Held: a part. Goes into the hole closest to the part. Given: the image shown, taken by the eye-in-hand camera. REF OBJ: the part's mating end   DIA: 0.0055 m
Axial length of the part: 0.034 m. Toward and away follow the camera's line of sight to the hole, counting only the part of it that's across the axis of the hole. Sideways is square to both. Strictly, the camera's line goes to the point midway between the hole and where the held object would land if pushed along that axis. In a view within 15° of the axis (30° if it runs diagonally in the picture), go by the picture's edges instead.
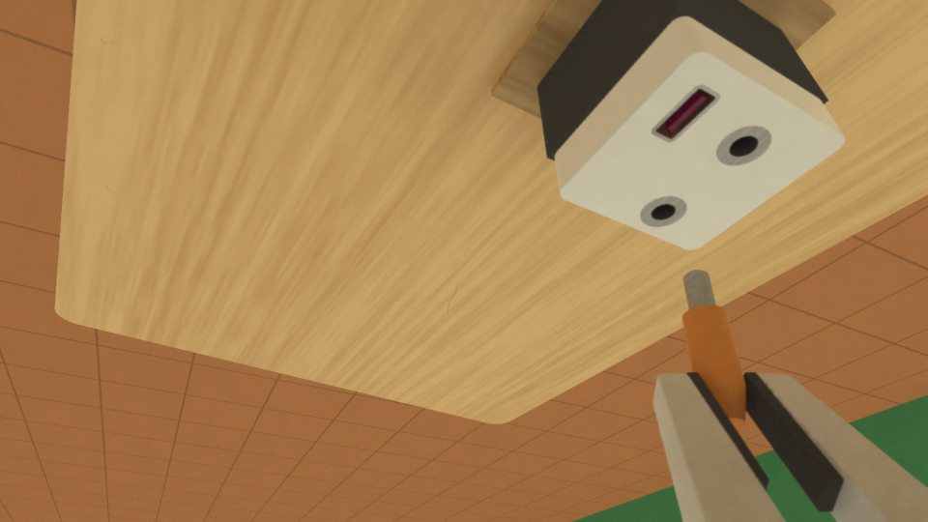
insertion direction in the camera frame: [0.00, -0.79, 0.61]
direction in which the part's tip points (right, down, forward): [0.08, -0.78, 0.61]
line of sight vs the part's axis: 54.8 deg
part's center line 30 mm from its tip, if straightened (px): (736, 402)
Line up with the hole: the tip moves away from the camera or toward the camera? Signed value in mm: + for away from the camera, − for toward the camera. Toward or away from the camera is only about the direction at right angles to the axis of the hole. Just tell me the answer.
3.1
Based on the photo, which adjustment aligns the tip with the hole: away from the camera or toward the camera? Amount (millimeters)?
away, 3.1 mm
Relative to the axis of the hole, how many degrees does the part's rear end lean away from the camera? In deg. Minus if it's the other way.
-2.5
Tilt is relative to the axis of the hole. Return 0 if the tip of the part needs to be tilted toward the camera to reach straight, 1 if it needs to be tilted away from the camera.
0
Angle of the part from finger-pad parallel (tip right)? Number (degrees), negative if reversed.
4.8
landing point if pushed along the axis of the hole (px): (671, 201)
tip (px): (695, 274)
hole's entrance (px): (663, 212)
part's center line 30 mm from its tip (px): (723, 401)
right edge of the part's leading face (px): (704, 272)
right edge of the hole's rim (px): (675, 208)
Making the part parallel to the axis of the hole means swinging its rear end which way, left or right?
right
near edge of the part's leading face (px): (693, 269)
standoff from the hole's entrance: 22.6 mm
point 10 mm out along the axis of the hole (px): (672, 242)
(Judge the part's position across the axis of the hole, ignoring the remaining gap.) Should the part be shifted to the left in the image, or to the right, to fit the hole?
It should be shifted to the left.
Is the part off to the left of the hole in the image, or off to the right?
It's off to the right.
